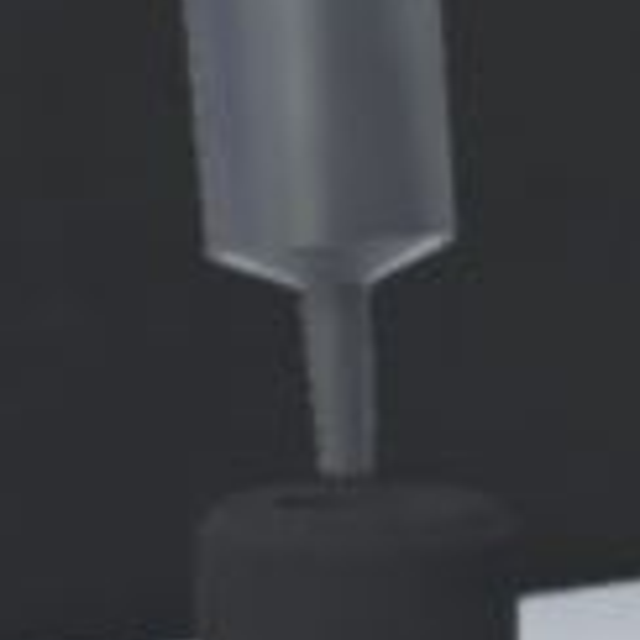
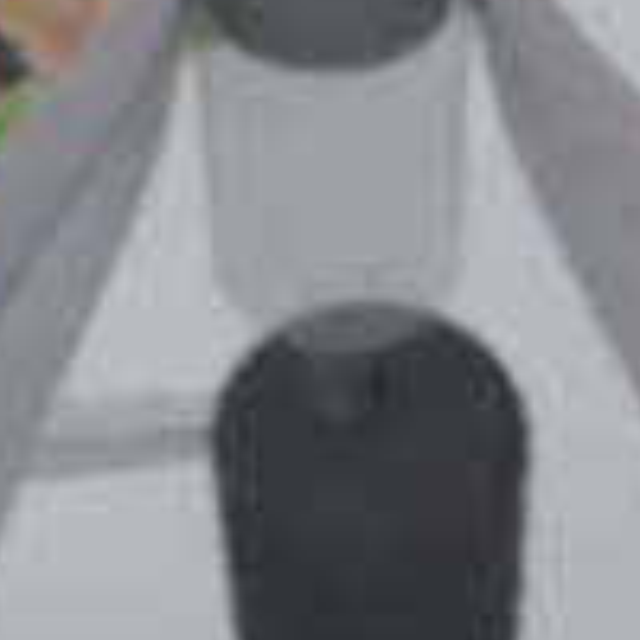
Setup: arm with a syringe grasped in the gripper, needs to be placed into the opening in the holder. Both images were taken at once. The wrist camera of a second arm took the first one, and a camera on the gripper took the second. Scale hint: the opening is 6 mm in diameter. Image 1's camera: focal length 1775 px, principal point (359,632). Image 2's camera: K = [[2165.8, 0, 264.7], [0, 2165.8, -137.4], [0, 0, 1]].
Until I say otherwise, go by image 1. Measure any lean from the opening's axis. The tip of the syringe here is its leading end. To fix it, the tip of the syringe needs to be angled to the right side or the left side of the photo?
It needs to be angled to the left side.
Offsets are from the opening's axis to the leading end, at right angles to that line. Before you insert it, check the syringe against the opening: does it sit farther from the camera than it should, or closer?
Closer
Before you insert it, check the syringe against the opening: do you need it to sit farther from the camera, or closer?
Farther
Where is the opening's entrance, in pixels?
(307,501)
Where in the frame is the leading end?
(348,472)
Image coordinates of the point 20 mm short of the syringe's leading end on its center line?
(329,225)
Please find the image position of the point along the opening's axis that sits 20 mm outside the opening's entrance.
(306,258)
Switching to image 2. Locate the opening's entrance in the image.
(351,378)
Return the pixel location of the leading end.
(342,396)
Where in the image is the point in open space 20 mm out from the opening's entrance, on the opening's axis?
(344,235)
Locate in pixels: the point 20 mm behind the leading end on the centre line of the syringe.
(337,236)
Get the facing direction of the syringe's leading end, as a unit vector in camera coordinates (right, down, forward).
[0.04, 0.78, 0.62]
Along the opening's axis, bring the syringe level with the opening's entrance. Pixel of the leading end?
(343,414)
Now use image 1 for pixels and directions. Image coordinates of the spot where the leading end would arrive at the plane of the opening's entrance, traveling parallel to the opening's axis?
(348,504)
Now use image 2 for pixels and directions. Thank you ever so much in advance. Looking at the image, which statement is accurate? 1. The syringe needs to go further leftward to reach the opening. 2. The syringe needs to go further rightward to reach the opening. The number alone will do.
2
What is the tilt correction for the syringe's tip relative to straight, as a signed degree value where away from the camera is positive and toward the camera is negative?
+5°
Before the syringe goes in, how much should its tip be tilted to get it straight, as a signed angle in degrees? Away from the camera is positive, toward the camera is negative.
+5°
